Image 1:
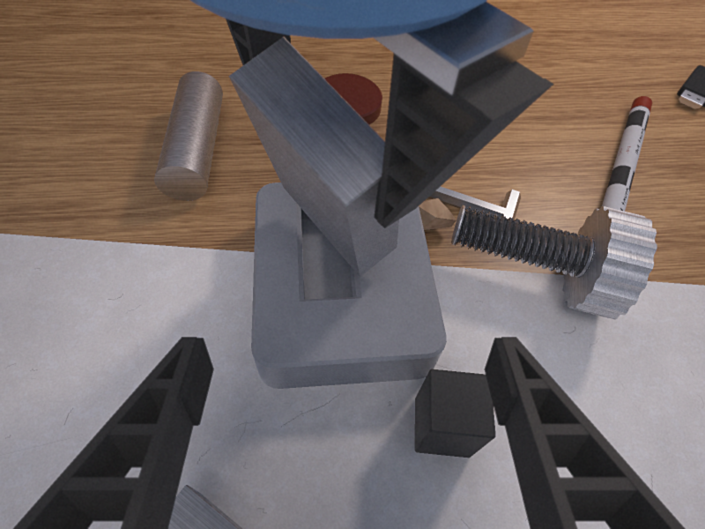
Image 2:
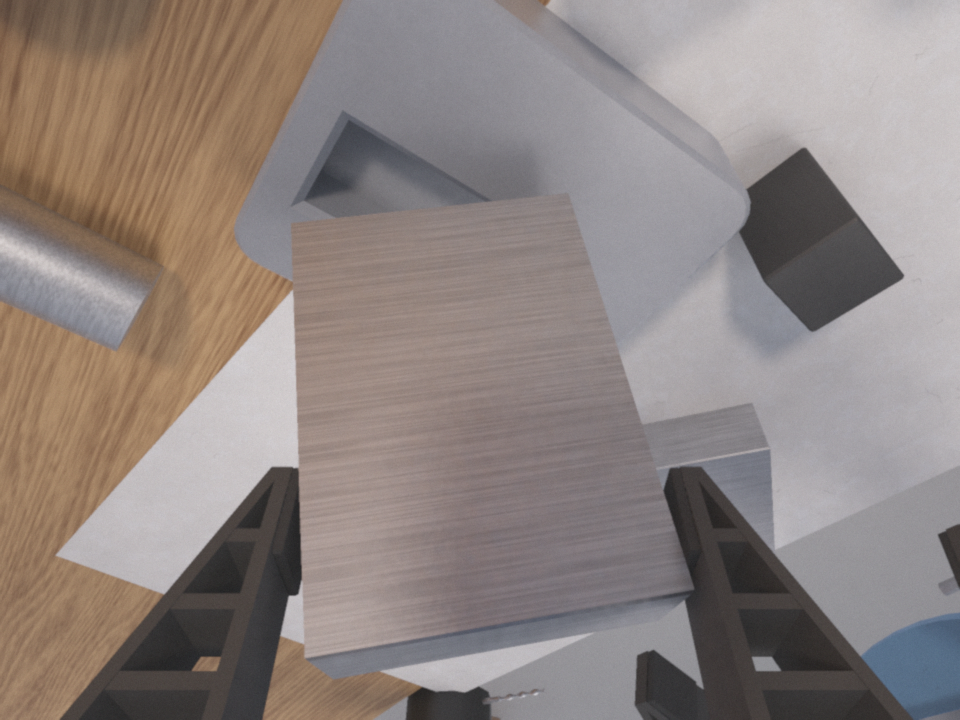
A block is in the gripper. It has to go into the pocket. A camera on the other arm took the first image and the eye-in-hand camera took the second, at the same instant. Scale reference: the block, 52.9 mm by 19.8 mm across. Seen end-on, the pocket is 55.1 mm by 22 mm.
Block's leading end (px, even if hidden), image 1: (338, 217)
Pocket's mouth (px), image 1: (326, 242)
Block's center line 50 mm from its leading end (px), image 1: (324, 162)
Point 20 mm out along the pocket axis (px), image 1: (326, 213)
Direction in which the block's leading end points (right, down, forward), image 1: [0.07, 0.26, 0.96]
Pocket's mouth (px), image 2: (436, 230)
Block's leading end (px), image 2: (434, 240)
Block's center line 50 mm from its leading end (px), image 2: (473, 469)
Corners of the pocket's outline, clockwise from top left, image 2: (347, 123), (564, 254), (509, 316), (301, 205)
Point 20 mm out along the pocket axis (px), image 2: (431, 283)
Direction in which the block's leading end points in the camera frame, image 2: [-0.17, -0.84, 0.51]
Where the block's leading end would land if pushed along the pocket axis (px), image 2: (438, 206)
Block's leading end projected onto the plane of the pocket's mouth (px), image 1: (338, 236)

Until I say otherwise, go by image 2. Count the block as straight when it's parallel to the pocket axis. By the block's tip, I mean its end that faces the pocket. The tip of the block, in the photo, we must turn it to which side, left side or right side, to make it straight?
right

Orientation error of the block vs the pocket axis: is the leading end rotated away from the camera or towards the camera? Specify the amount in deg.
Towards, 15°

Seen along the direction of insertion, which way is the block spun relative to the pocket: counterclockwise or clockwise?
It's spun counterclockwise.

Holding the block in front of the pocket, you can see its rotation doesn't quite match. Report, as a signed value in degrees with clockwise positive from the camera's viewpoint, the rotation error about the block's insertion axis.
-34 degrees

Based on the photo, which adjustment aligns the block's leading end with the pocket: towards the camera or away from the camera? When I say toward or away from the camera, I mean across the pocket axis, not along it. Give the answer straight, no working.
Away

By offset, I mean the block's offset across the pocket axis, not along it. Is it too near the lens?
Yes

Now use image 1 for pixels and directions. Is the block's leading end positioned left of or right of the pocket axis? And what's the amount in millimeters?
Right, 5.1 mm

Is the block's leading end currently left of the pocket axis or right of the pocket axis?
Right
